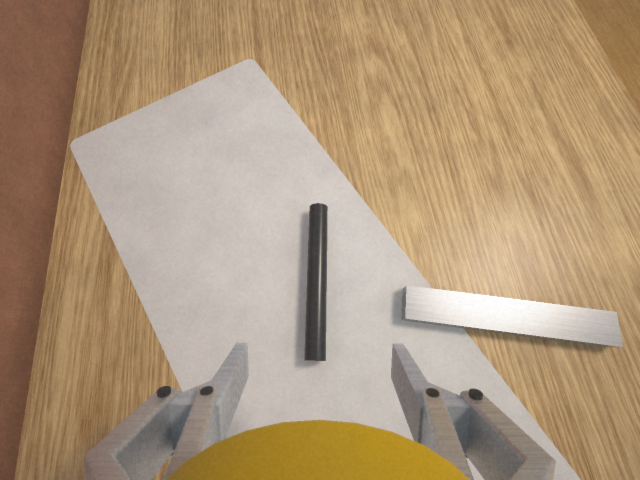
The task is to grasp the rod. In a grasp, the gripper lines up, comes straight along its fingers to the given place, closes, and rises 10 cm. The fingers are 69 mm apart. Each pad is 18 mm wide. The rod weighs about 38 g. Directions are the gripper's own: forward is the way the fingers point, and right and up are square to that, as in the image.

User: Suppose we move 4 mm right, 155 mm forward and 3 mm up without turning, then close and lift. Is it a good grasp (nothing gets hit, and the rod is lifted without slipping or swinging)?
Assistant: Yes
